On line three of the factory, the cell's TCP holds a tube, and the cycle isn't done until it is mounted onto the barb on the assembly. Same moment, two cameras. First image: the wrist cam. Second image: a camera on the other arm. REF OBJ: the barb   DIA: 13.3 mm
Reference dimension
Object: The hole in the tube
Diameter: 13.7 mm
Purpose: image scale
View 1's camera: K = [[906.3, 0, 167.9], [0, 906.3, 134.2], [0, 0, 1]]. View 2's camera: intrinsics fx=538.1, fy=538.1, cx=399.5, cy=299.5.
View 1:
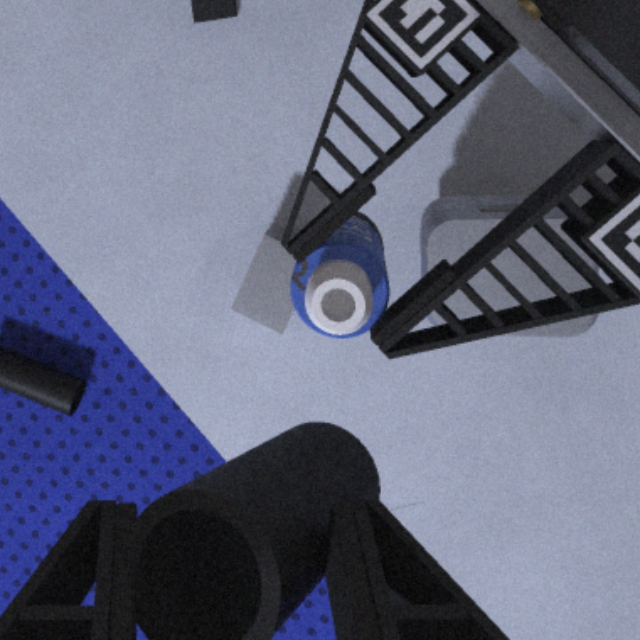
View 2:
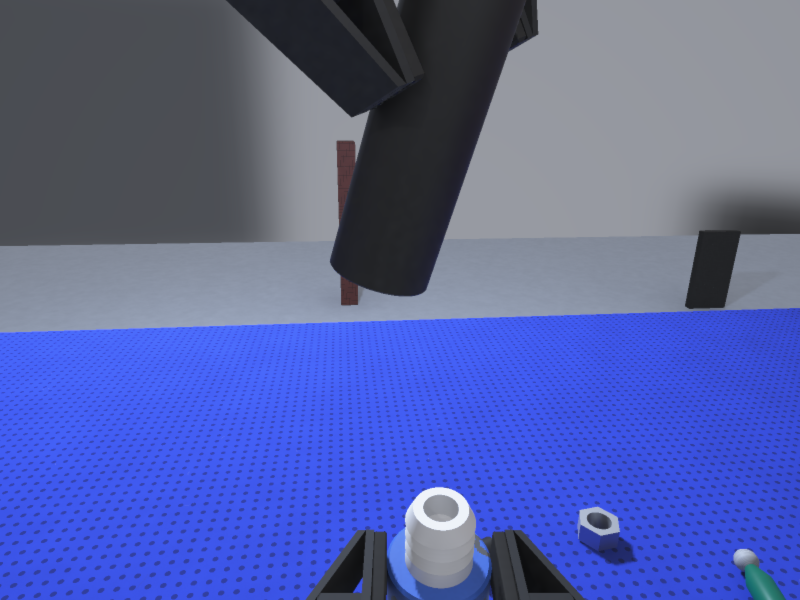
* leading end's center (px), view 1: (322,481)
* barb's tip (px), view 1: (338,305)
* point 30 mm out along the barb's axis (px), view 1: (334,348)
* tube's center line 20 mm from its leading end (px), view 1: (282,513)
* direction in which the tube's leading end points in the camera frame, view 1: [0.41, 0.14, 0.90]
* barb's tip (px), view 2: (441,507)
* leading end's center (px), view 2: (378,274)
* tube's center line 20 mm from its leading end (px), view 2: (412,162)
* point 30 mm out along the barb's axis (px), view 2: (447,368)
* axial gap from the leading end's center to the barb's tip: 41.3 mm
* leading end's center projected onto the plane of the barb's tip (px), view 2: (381,459)
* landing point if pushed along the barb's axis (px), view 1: (329,392)

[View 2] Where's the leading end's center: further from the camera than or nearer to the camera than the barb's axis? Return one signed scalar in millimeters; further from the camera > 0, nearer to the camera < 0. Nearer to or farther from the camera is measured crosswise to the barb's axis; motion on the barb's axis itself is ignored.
12.8

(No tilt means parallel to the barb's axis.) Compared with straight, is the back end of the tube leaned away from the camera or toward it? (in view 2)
Away from the camera

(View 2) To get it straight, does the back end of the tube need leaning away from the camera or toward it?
Toward the camera

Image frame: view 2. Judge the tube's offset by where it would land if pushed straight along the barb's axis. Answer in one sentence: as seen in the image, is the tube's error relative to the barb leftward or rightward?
Its error is leftward.

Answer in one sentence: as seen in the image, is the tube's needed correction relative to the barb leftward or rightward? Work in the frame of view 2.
Its needed correction is rightward.
